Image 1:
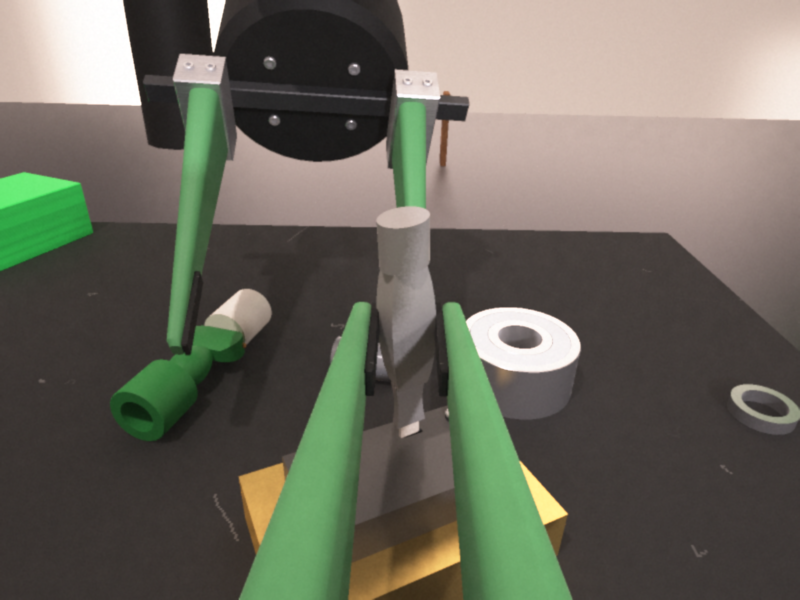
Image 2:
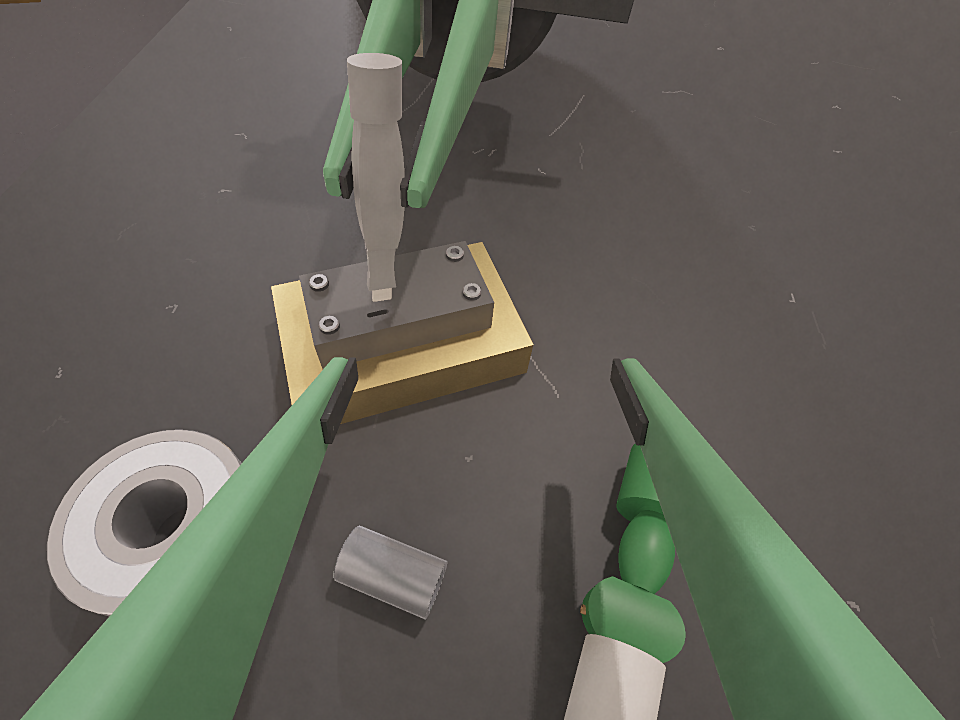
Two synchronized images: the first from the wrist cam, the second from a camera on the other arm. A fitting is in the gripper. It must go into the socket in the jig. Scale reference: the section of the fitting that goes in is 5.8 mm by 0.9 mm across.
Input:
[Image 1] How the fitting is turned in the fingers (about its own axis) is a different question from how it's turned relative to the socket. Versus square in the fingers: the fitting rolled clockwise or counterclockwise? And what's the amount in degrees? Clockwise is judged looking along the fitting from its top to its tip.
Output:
27° counterclockwise
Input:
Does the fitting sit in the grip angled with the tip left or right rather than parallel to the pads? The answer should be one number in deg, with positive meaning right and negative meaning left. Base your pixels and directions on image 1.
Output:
1
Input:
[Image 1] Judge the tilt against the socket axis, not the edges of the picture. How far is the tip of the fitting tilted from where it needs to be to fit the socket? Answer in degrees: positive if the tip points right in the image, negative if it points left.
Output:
+3°
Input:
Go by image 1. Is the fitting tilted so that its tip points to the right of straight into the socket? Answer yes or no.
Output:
yes
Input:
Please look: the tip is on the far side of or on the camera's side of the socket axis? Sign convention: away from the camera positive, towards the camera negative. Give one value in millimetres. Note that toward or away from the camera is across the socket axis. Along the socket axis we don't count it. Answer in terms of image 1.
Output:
-3.3
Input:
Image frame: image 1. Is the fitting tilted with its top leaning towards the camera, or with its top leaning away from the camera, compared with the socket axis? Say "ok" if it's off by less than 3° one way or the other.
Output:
towards
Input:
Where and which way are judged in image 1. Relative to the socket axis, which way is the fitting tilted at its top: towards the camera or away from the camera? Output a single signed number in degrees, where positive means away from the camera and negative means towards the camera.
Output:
-8
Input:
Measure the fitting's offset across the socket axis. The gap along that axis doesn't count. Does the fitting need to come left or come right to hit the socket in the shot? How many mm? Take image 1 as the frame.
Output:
Right, 0.7 mm
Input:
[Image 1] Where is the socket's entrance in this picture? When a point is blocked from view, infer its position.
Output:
[411, 433]
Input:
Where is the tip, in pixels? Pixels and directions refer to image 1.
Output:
[409, 433]
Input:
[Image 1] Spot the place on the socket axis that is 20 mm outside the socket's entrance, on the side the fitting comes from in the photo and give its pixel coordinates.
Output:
[414, 375]
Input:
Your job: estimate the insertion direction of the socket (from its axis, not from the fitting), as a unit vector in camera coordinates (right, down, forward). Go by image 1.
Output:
[-0.02, 0.87, 0.48]
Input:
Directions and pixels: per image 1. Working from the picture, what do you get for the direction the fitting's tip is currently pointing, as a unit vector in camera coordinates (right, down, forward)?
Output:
[0.03, 0.80, 0.60]
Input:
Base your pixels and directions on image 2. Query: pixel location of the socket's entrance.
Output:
[377, 313]
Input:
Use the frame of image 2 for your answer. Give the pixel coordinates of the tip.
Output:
[381, 299]
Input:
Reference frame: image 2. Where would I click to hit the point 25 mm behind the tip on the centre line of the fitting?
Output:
[379, 229]
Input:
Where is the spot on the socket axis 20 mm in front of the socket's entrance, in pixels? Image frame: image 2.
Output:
[369, 266]
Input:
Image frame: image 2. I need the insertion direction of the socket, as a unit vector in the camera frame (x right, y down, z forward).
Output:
[-0.05, 0.56, 0.82]
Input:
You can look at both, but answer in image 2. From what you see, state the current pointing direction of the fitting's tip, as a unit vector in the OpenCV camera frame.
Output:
[-0.11, 0.66, 0.74]
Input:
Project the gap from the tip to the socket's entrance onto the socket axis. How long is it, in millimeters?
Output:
2.8 mm
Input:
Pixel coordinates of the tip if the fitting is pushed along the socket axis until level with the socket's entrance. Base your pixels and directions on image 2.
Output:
[382, 305]
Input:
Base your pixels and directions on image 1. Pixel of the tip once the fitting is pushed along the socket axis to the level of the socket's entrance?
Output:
[408, 441]
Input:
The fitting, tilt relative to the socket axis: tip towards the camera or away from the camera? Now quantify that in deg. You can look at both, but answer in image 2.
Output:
6° towards
